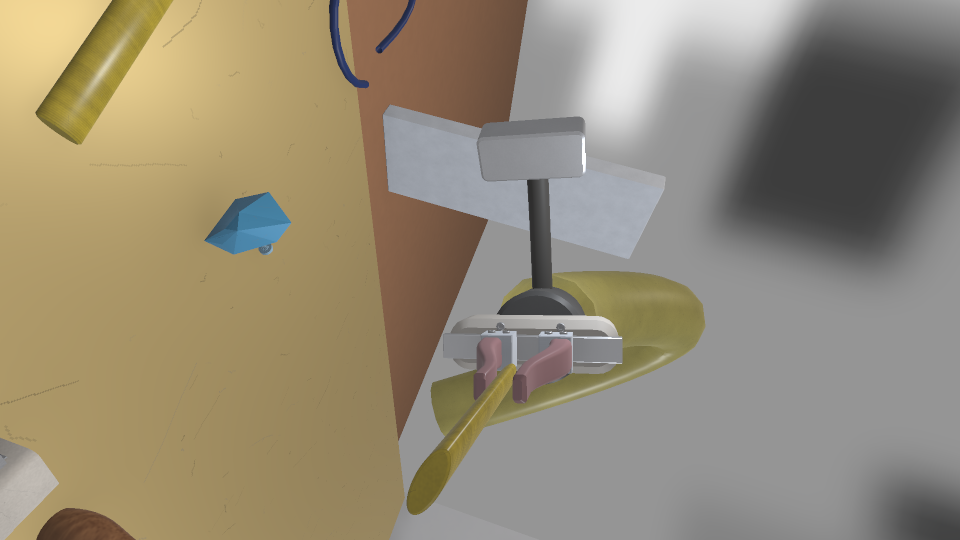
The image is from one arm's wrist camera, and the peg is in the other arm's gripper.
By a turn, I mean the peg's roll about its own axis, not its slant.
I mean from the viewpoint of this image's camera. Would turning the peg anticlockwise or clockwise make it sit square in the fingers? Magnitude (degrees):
anticlockwise, 30.0°
